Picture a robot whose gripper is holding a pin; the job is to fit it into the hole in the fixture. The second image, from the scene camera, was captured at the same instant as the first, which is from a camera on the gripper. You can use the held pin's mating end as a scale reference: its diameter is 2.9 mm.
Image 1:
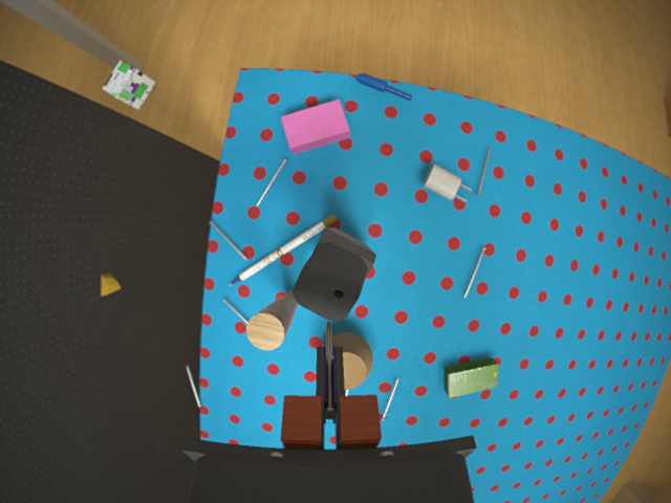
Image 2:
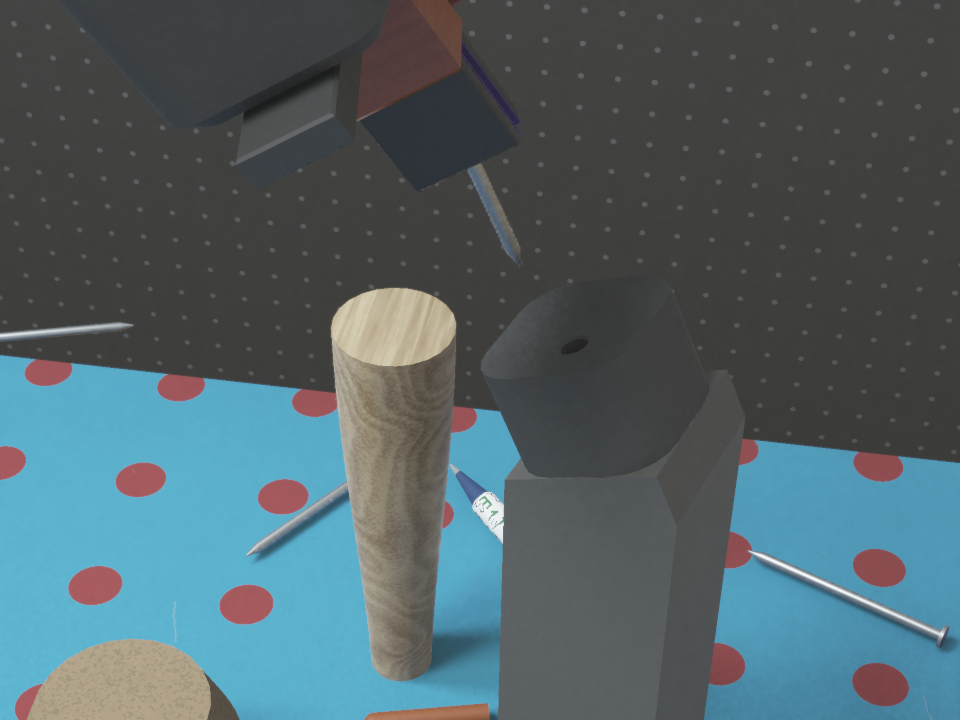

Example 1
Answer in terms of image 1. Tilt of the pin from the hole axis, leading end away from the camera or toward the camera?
Away
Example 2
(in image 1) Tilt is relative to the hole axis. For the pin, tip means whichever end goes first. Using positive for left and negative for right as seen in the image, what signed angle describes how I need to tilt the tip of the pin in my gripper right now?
-14°
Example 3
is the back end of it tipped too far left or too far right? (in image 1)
right
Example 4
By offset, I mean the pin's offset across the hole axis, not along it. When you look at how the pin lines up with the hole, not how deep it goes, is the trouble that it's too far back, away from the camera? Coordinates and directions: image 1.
Yes
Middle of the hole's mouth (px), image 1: (338, 294)
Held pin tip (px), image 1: (328, 320)
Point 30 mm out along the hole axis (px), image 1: (323, 329)
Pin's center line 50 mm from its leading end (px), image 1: (330, 398)
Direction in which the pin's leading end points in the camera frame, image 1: [0.00, -0.41, 0.91]
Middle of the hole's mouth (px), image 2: (573, 344)
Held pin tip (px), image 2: (520, 265)
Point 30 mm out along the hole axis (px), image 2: (516, 209)
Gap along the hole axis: 19 mm
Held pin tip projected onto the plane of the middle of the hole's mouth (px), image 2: (556, 348)
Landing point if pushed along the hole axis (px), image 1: (337, 299)
